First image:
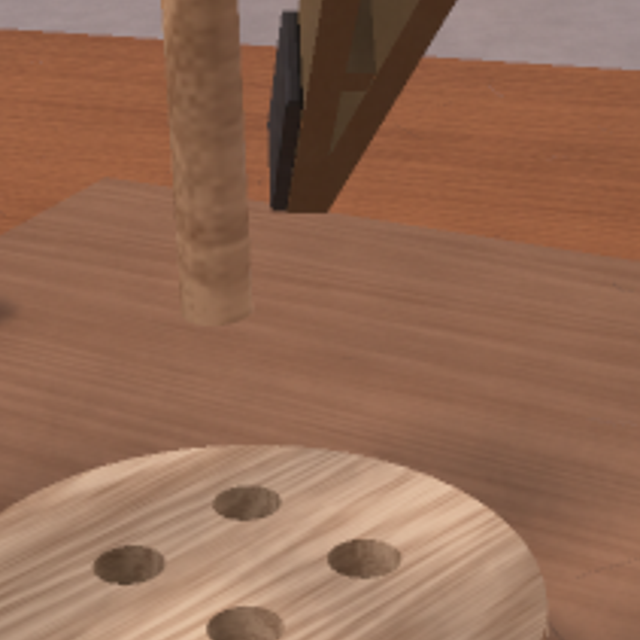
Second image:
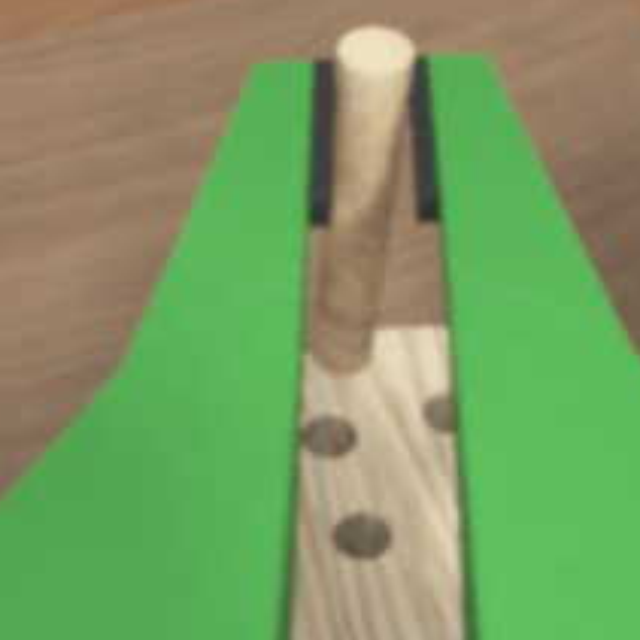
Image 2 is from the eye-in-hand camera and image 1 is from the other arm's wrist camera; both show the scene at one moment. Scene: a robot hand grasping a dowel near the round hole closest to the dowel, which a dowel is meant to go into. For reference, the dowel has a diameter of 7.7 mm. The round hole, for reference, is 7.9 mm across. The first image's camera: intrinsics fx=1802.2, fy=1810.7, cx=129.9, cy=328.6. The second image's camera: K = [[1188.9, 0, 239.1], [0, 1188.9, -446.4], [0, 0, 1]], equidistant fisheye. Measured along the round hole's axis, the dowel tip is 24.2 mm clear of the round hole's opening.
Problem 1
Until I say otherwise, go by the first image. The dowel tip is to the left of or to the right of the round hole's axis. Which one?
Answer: left
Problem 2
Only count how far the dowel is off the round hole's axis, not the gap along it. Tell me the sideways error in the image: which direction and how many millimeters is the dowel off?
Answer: Left, 2 mm
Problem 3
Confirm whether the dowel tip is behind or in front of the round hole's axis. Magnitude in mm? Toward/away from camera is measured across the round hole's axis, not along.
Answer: in front, 1 mm
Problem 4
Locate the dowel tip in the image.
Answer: [217, 311]
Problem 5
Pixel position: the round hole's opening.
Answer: [246, 502]
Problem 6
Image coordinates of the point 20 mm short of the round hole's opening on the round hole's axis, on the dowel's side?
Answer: [238, 341]
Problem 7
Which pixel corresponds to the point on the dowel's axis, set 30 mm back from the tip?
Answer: [201, 37]
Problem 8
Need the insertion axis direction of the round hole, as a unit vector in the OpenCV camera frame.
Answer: [0.07, 0.91, 0.41]
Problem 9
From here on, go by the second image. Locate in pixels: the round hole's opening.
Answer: [329, 436]
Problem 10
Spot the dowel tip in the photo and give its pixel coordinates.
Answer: [341, 354]
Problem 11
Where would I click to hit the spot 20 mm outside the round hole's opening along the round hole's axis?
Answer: [339, 358]
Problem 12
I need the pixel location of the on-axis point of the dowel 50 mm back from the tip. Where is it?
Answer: [374, 64]
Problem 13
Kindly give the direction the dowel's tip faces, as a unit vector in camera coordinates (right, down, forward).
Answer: [-0.02, 0.97, 0.25]
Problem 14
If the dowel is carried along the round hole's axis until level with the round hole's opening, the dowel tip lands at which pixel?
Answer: [328, 449]
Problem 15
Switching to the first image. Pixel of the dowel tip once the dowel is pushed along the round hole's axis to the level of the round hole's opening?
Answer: [228, 508]
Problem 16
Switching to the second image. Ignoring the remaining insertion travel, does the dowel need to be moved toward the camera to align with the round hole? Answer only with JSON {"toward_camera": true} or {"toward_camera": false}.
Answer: {"toward_camera": false}
